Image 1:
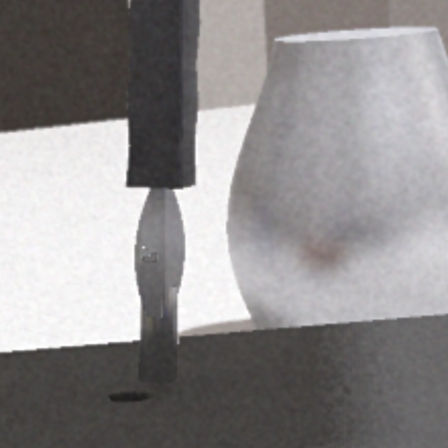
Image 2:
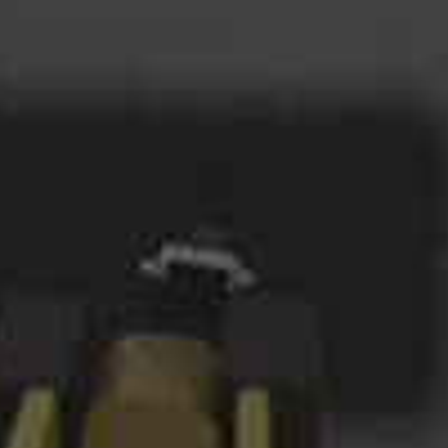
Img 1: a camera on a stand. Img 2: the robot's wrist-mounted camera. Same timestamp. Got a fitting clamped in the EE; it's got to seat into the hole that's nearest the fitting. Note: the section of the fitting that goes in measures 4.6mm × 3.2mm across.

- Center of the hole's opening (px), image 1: (129, 396)
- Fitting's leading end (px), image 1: (157, 380)
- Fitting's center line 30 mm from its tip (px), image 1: (164, 48)
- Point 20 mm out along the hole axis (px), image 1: (115, 177)
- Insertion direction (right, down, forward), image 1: [0.08, 0.98, 0.17]
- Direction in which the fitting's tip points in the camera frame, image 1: [-0.01, 0.99, 0.12]
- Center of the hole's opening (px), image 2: (218, 257)
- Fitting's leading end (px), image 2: (207, 240)
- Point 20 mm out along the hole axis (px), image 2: (216, 322)
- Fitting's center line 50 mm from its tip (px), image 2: (166, 391)
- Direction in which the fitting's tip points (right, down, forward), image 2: [0.05, -0.30, 0.95]
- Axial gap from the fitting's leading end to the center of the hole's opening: 1.1 mm
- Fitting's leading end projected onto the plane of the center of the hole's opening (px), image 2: (207, 237)
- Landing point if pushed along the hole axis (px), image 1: (158, 392)
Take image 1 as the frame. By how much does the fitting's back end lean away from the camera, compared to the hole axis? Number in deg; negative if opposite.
3
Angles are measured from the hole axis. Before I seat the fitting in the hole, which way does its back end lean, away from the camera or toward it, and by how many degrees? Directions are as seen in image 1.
Away from the camera, by 3 degrees.
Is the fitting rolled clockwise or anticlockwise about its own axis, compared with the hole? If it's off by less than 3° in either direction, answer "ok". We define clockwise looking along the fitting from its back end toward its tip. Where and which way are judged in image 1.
Clockwise
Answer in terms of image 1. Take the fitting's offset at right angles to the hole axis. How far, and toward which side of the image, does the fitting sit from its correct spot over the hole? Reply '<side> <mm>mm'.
right 2.7mm
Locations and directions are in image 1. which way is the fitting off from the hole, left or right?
right
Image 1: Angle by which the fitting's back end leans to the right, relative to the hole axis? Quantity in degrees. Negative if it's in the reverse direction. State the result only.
5
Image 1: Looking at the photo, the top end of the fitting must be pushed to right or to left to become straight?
left
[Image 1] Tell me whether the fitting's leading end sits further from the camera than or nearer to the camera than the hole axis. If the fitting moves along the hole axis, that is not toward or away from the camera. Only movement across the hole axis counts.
Further
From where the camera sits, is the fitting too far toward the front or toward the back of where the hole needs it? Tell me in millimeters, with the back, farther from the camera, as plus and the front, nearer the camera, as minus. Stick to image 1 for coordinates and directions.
+1.1 mm
